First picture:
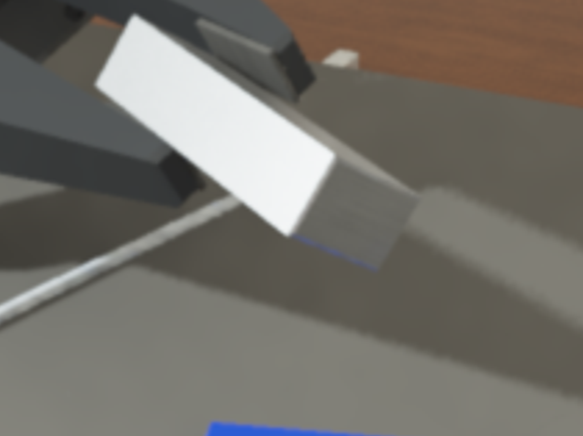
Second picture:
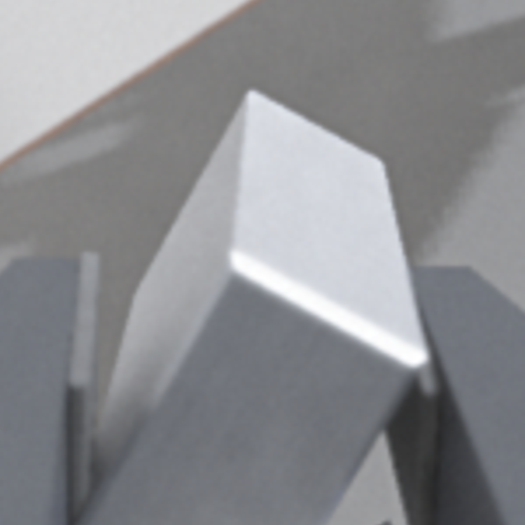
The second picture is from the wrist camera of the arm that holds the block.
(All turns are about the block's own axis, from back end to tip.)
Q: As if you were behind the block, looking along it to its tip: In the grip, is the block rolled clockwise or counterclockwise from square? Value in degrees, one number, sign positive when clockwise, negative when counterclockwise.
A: 27

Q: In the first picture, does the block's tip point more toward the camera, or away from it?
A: Toward

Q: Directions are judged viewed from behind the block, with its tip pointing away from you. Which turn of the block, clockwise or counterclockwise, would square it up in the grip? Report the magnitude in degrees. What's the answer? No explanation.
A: 27 degrees counterclockwise
